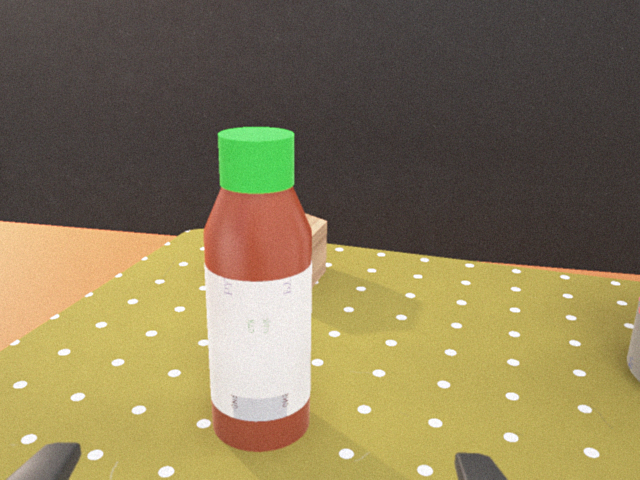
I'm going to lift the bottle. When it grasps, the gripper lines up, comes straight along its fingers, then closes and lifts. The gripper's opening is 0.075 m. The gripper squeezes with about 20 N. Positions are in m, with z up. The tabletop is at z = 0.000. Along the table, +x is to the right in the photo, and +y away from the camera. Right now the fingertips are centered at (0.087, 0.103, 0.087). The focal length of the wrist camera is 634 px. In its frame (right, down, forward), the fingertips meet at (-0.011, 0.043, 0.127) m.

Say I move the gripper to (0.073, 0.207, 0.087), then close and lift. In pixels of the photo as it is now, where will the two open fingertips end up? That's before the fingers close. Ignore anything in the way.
(147, 257) and (358, 262)

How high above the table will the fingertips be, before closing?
0.087 m

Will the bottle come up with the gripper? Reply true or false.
false
